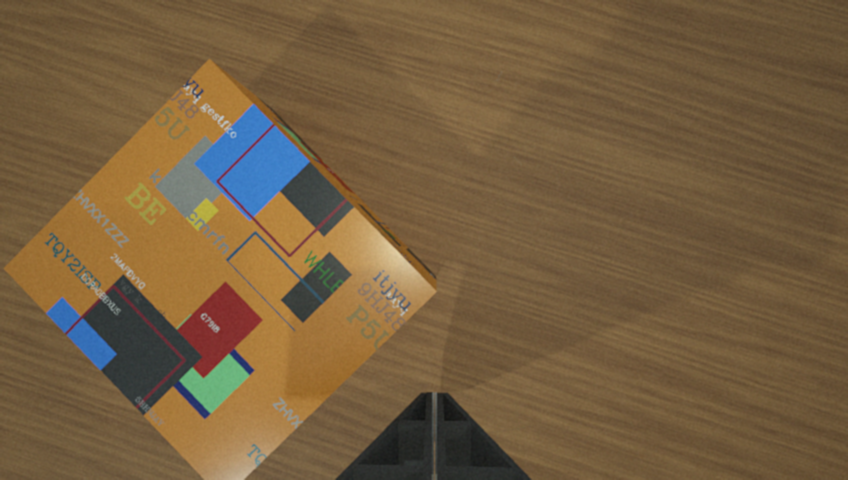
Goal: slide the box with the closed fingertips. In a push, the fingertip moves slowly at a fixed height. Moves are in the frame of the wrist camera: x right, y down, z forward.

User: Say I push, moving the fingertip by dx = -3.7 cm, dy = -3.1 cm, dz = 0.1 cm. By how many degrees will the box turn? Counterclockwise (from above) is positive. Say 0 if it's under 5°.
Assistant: 0
